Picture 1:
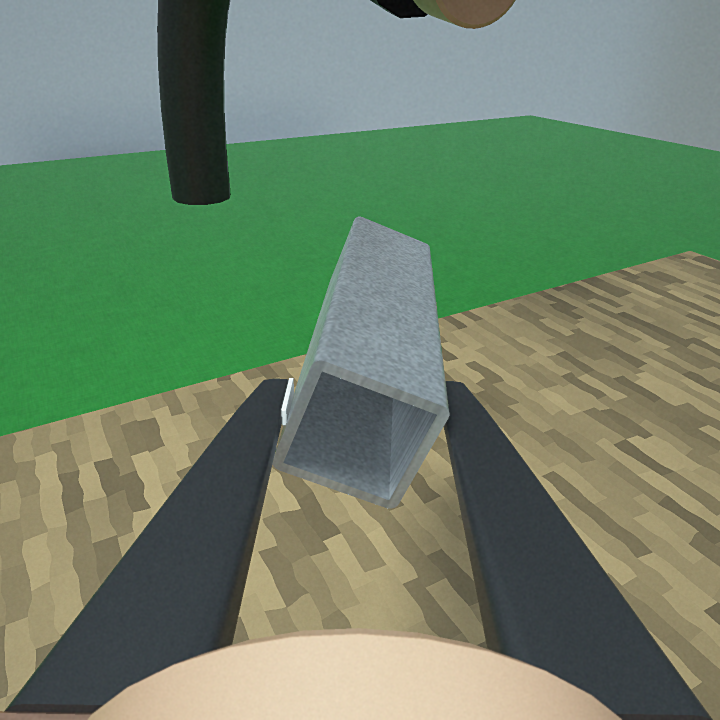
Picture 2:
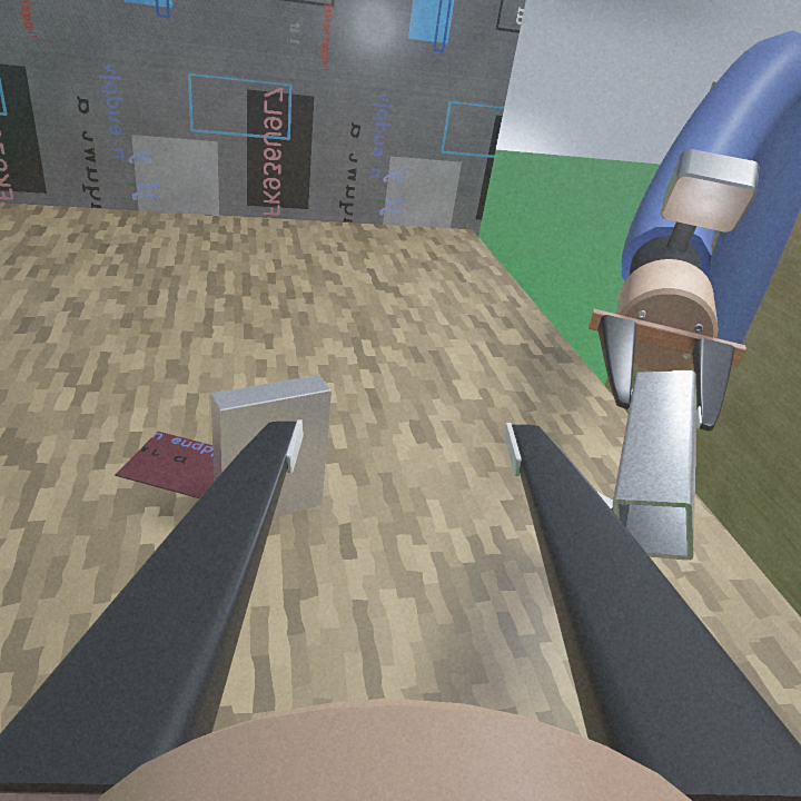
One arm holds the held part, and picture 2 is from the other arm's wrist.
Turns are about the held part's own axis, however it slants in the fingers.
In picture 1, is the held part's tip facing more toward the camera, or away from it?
away
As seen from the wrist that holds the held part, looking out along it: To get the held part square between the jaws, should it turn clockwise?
no
